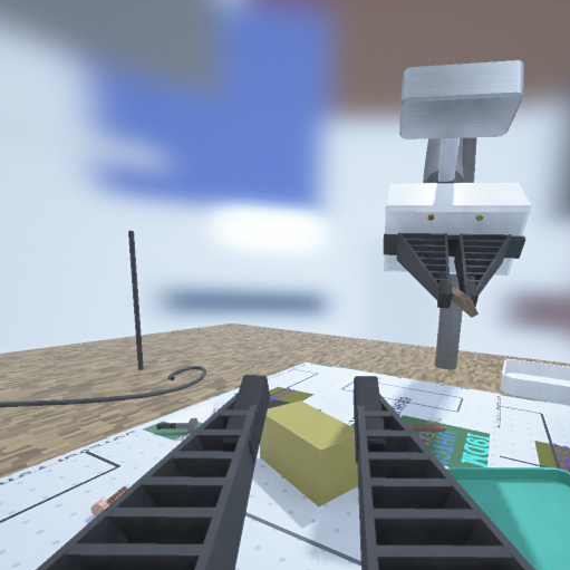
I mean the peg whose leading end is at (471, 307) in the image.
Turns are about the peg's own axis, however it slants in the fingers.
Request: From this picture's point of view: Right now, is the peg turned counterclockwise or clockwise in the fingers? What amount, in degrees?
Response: Counterclockwise, 31°
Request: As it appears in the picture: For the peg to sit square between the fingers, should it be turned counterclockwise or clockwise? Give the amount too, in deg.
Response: Clockwise, 31°
